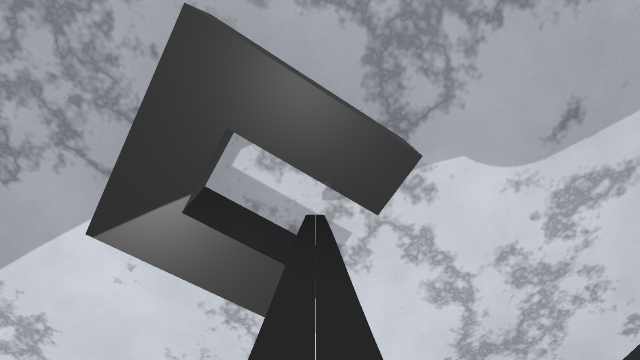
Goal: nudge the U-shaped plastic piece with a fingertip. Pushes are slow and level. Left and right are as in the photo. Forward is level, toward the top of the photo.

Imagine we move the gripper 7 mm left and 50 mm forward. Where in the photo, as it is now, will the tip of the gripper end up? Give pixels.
[295, 103]

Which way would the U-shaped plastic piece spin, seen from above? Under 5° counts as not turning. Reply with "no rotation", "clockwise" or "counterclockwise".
counterclockwise
